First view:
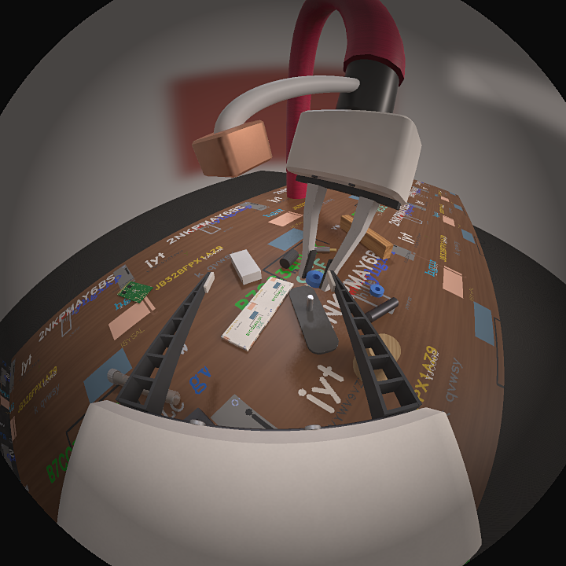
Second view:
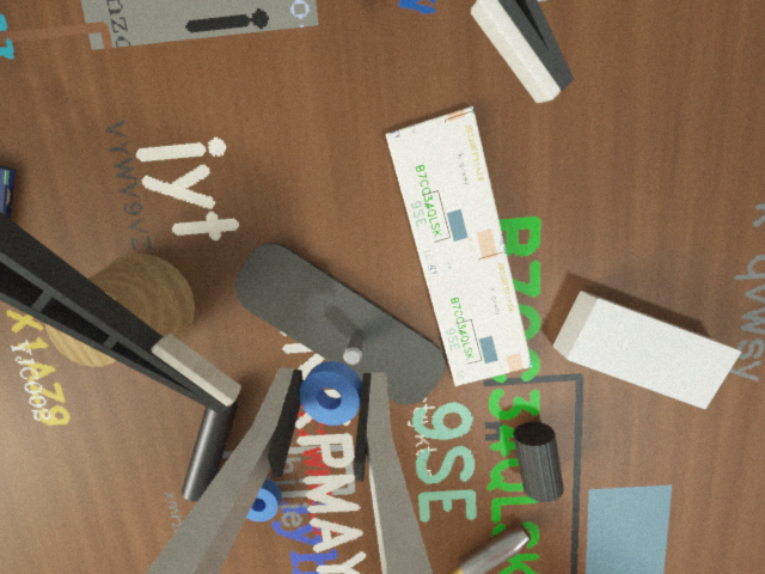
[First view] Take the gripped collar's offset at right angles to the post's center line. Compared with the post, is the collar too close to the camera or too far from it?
Too close

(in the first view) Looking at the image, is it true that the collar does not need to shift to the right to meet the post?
Yes

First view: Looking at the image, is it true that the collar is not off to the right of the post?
No

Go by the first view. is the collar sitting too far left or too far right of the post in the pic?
too far right

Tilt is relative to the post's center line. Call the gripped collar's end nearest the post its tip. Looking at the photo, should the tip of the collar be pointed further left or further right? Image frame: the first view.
It should be pointed further right.
